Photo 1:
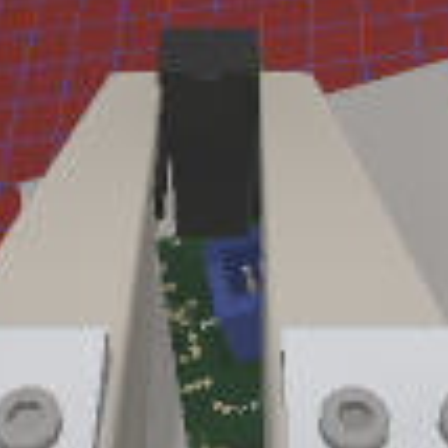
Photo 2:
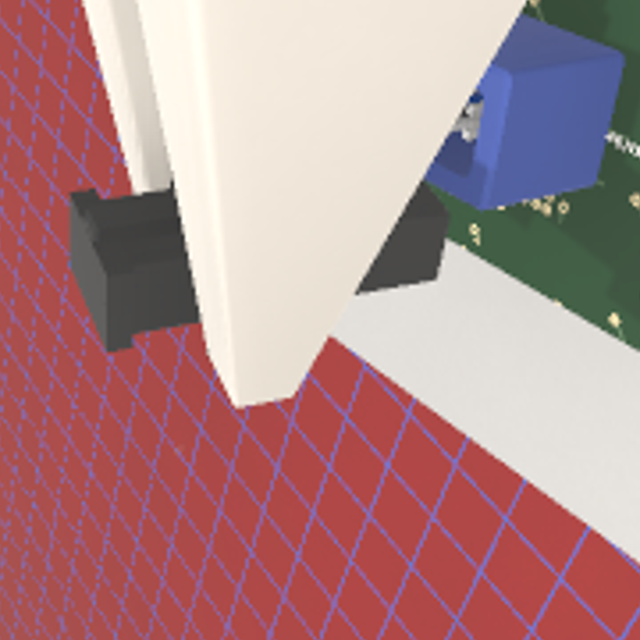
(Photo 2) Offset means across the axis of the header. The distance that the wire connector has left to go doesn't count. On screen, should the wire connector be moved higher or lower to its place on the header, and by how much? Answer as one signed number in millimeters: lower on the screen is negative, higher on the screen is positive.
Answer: +7 mm

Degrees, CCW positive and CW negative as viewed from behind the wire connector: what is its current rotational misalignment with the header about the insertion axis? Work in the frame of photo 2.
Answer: -10.0°

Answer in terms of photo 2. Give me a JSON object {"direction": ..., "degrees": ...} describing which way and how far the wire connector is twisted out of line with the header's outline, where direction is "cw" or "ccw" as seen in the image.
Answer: {"direction": "cw", "degrees": 10.0}

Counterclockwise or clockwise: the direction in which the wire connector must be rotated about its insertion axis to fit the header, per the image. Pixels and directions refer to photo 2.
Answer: counterclockwise

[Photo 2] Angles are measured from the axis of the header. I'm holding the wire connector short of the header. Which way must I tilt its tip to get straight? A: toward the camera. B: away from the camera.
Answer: B

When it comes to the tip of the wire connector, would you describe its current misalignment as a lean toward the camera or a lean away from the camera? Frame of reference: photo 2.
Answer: Toward

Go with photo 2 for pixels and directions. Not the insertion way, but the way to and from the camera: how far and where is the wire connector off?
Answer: 1 mm too close to the camera
